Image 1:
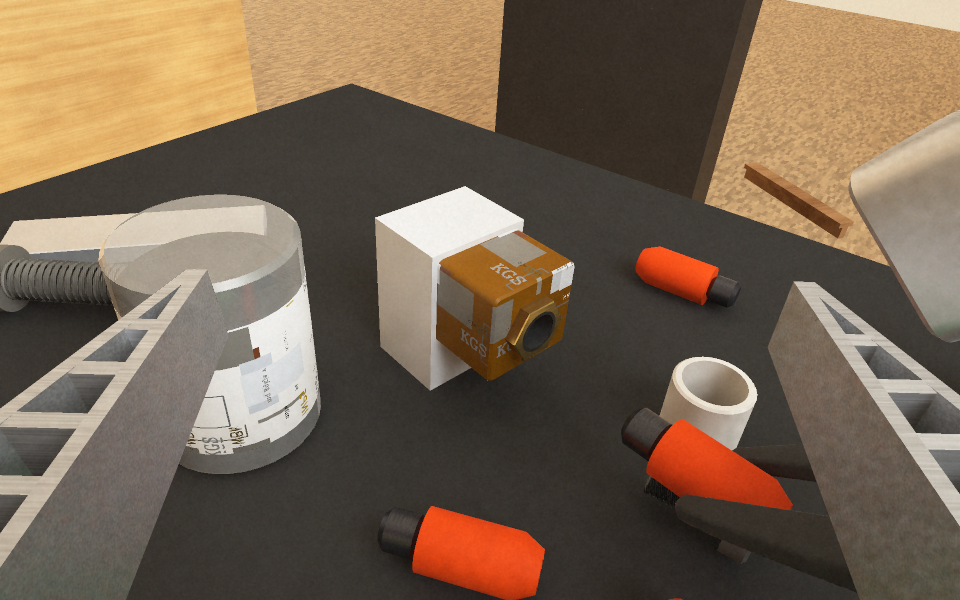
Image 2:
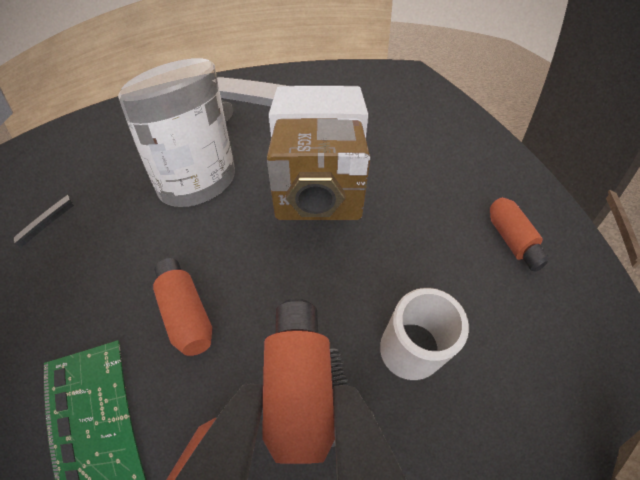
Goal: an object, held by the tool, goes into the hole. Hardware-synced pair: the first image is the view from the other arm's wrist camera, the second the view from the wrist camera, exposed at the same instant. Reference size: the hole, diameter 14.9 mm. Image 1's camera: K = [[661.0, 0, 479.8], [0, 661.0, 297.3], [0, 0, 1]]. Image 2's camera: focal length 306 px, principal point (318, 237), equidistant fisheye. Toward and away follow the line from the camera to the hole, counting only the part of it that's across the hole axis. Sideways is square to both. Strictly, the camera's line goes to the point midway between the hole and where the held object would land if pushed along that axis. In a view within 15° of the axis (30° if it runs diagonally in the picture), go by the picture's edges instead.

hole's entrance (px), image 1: (539, 331)
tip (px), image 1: (630, 422)
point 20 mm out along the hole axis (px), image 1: (579, 359)
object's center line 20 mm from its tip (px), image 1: (682, 457)
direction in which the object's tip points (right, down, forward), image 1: [-0.70, -0.46, 0.55]
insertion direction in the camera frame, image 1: [-0.67, -0.47, 0.58]
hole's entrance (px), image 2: (315, 199)
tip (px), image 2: (296, 305)
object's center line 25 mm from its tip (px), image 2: (297, 375)
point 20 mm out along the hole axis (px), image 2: (315, 234)
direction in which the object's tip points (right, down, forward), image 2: [-0.04, -0.77, 0.64]
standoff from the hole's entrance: 49 mm
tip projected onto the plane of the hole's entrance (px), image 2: (301, 206)
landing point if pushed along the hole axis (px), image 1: (526, 346)
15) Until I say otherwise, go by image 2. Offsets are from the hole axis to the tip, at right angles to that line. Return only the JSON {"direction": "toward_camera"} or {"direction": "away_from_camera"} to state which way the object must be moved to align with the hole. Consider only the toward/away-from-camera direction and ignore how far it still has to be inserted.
{"direction": "toward_camera"}
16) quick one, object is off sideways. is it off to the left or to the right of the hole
to the left
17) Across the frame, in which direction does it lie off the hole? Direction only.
left
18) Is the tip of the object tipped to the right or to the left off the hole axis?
left
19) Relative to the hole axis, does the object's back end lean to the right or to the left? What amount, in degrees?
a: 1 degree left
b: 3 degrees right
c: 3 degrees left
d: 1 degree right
b
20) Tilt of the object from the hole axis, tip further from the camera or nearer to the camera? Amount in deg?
0 degrees
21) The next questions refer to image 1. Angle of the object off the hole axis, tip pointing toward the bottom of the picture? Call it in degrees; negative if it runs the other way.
2
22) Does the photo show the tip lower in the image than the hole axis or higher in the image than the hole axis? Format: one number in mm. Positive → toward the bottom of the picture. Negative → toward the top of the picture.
7
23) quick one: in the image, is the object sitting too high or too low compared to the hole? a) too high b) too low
b
